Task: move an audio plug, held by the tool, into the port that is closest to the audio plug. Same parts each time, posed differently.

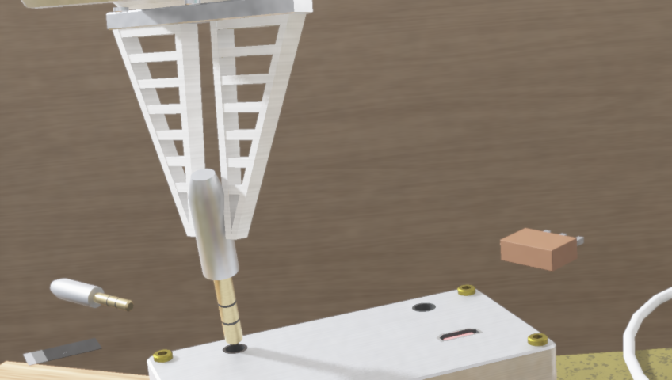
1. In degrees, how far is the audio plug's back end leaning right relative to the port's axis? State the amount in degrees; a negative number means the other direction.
-4
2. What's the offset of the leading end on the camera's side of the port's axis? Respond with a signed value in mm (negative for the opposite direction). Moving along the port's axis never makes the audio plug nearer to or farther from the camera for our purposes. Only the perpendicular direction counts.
-0.2
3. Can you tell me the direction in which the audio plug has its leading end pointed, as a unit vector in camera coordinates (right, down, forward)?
[0.11, 0.87, 0.48]

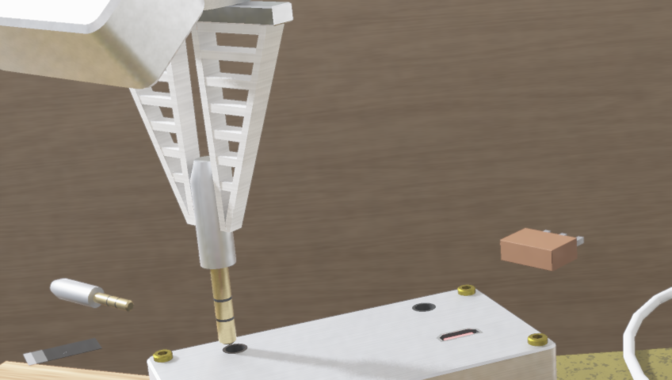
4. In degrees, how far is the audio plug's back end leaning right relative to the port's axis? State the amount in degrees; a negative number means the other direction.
0
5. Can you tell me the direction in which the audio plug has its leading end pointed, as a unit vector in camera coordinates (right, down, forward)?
[0.09, 0.96, 0.27]

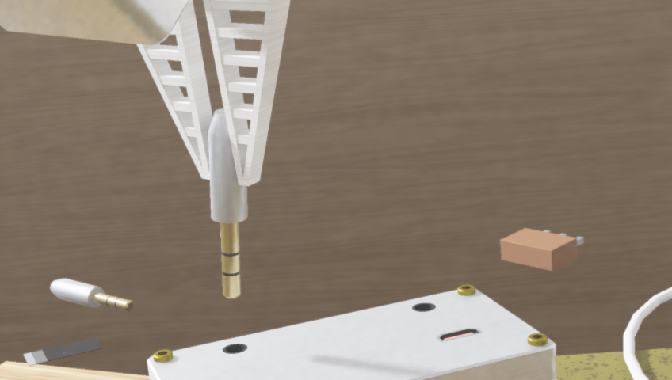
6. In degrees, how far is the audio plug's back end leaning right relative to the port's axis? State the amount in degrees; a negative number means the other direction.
4
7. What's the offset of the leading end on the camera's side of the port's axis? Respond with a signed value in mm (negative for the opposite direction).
-0.8
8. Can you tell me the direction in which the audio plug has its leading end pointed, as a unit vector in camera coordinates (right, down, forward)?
[0.00, 0.94, 0.35]

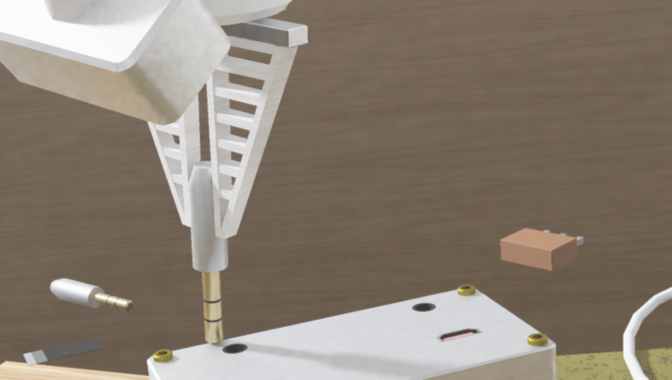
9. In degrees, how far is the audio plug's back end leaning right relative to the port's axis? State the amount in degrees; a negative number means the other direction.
4
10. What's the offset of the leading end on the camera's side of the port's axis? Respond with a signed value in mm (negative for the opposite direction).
-8.5
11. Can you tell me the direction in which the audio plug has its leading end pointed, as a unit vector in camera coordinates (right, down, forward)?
[0.01, 0.94, 0.34]

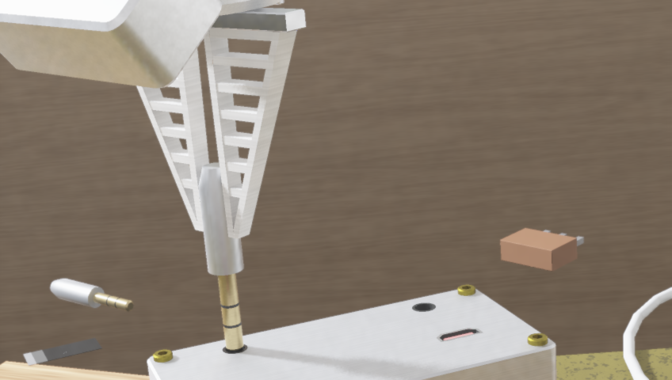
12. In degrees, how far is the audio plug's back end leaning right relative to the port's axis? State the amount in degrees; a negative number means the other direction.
0
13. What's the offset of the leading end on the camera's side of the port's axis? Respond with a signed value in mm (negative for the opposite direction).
0.0
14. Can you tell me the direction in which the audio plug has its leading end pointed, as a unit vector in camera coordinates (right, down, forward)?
[0.08, 0.96, 0.28]

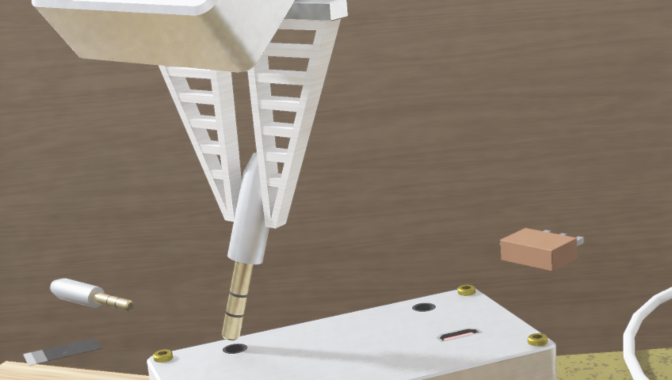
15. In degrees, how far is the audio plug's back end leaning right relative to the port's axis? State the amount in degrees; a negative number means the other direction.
16
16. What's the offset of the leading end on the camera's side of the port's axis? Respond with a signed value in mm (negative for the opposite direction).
-1.9
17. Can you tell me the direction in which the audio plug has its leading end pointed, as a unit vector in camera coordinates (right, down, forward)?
[-0.20, 0.96, 0.20]
